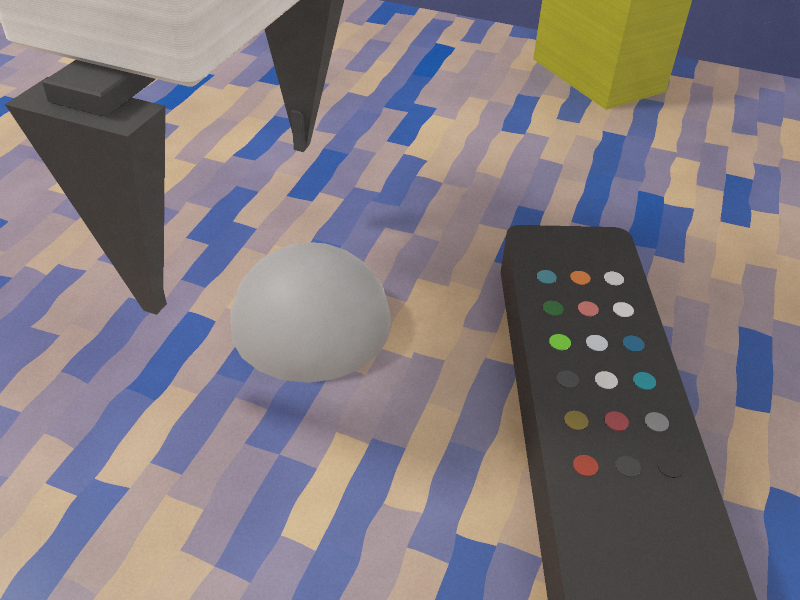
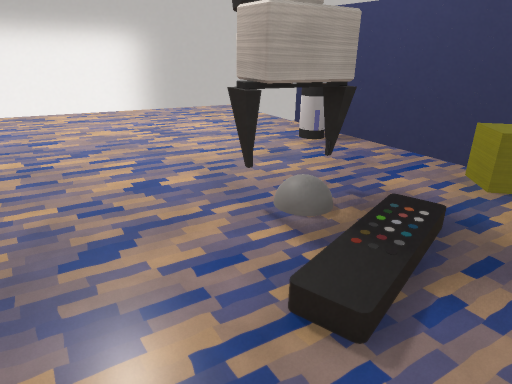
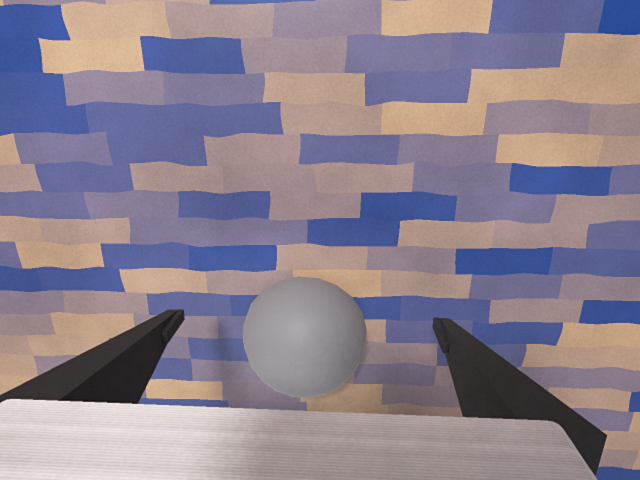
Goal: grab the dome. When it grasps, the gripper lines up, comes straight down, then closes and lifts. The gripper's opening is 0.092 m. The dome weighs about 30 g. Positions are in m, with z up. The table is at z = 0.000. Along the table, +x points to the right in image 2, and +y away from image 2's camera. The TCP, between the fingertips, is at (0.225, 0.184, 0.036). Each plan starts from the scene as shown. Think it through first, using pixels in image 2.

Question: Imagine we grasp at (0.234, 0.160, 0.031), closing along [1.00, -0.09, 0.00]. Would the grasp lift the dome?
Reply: Open fingertips: (254, 170) and (351, 175)
Their height above the table: 0.031 m
Way in: clear.
Between the pads: nothing. They close 0.002 m short of it.
Answer: No

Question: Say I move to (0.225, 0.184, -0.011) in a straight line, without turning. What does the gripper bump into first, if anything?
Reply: Path of the gripper's tip: (291, 160) to (288, 203)
Height above the table: 0.036 m to -0.011 m
After 0.036 m, a finger hits the table at (322, 186).
Answer: The table
